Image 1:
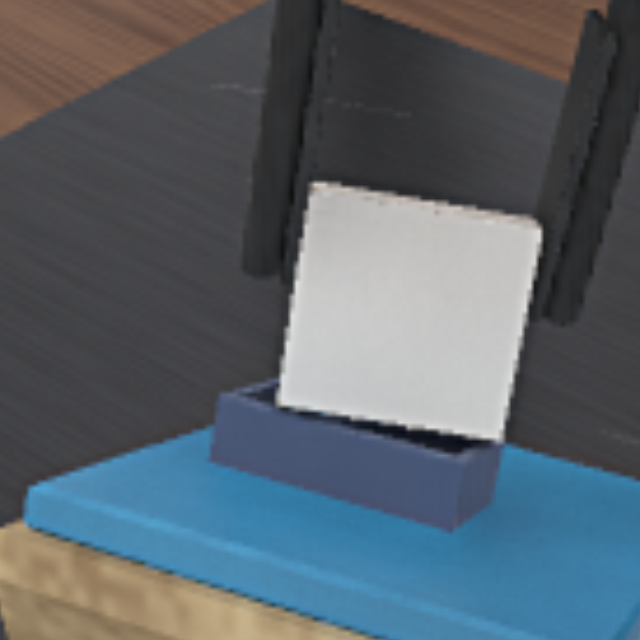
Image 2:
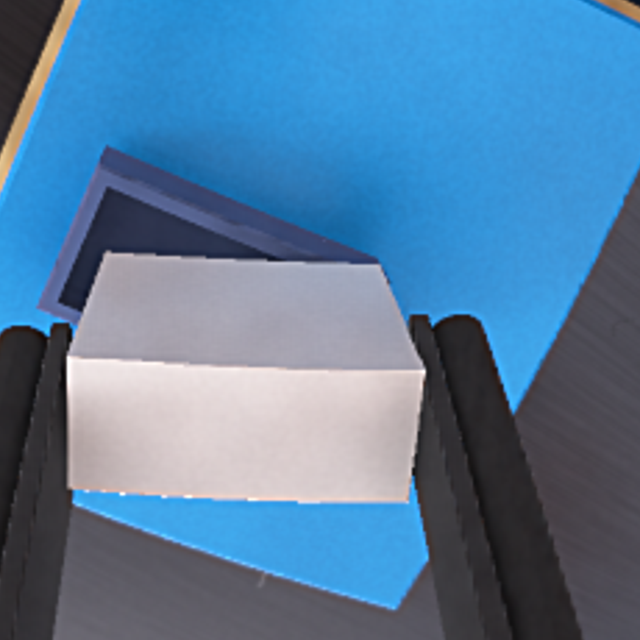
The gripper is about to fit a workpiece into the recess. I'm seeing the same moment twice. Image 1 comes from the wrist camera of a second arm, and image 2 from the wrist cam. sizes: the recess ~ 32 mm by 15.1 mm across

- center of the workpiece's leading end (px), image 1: [388, 412]
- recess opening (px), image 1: [364, 417]
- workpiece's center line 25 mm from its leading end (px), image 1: [420, 230]
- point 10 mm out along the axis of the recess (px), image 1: [378, 346]
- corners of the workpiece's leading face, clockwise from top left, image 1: [282, 384], [493, 418], [501, 441], [276, 405]
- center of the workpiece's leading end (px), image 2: [239, 315]
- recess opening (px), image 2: [212, 300]
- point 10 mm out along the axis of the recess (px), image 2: [213, 333]
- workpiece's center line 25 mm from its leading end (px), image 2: [242, 418]
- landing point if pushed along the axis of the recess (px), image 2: [239, 310]
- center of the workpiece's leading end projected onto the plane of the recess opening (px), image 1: [386, 423]

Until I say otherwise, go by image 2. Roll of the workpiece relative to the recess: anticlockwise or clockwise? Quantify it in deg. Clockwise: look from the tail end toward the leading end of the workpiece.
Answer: anticlockwise, 21.0 deg

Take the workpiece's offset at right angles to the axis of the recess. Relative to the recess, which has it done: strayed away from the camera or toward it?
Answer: away

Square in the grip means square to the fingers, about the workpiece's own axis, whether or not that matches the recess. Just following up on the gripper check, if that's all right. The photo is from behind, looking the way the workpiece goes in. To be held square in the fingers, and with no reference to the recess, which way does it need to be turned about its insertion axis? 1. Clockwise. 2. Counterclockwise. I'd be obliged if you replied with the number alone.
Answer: 2
